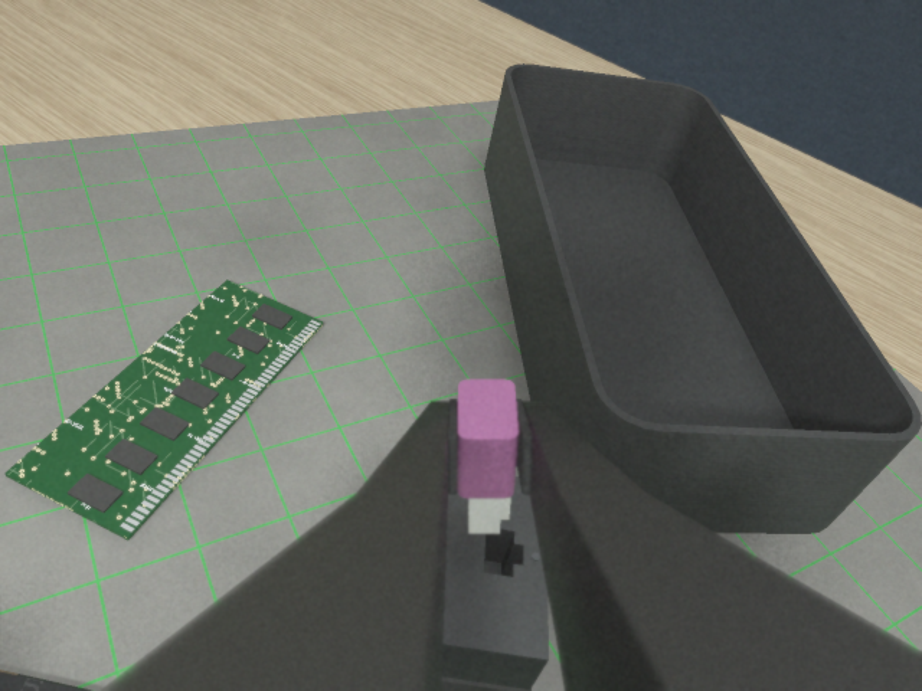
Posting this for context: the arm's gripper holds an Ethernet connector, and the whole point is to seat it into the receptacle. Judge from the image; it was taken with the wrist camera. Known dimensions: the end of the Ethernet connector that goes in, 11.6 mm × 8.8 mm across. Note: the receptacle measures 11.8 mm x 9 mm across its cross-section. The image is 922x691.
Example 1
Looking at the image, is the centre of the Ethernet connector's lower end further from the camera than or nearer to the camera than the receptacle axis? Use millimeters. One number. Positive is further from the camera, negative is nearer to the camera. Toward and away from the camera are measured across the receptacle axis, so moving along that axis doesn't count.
1.3

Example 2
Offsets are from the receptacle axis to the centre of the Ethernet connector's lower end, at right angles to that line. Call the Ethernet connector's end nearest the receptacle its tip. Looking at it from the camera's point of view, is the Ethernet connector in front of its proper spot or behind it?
behind

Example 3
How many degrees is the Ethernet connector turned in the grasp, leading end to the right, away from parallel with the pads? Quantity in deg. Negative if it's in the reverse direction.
0

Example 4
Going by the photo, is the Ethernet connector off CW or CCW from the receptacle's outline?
It's off 4° CCW.

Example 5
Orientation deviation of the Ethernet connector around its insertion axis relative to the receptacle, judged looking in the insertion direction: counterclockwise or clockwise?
counterclockwise
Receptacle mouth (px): [499, 551]
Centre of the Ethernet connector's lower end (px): [483, 510]
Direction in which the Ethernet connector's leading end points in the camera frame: [0.00, 0.73, 0.68]
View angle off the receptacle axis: 32°
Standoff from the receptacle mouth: 10.6 mm
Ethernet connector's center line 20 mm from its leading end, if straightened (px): [502, 456]
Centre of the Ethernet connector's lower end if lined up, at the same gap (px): [509, 526]
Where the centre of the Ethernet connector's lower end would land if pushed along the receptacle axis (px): [474, 536]
